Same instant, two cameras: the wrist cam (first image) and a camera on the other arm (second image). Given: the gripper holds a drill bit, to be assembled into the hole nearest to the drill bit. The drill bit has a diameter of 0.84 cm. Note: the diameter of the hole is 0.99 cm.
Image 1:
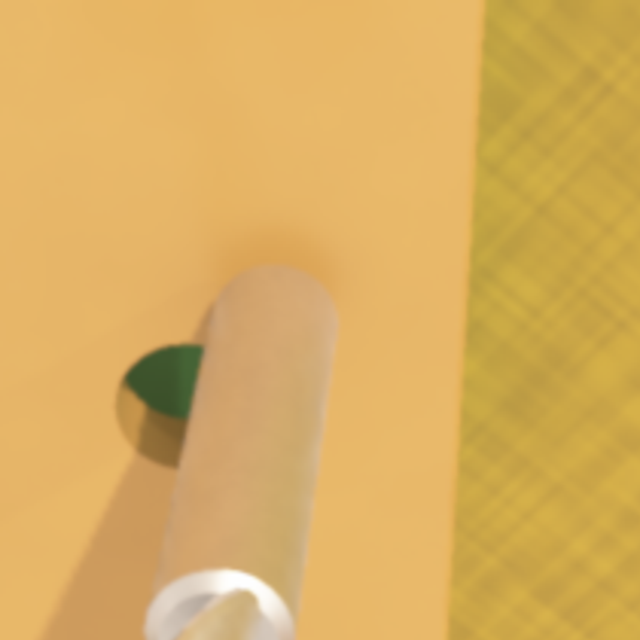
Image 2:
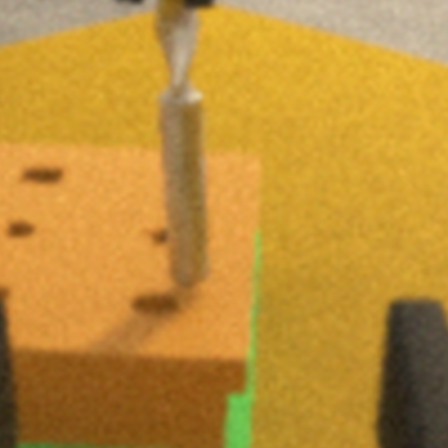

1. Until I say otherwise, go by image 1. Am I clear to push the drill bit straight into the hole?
Not yet. Tilt the drill bit's rear end 4 deg right, pivoting on its leading end. Move the drill bit 6 mm left and 8 mm farther from the camera. Then guide it straight in.
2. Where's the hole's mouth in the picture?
(185, 407)
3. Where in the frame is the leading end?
(275, 317)
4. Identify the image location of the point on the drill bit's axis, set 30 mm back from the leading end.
(234, 555)
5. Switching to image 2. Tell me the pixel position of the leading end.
(189, 279)
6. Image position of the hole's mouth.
(155, 304)
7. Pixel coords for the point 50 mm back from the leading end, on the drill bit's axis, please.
(177, 38)
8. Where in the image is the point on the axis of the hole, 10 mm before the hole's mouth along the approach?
(156, 258)
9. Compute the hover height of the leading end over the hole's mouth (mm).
2 mm
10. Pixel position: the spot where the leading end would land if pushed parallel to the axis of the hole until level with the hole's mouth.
(189, 289)
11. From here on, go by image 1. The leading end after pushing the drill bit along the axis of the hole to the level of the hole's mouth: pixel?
(276, 302)
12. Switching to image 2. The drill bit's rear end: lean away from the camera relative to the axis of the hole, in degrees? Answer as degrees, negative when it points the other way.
1
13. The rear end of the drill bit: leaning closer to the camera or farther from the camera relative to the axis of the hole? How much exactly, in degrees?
farther, 1 deg
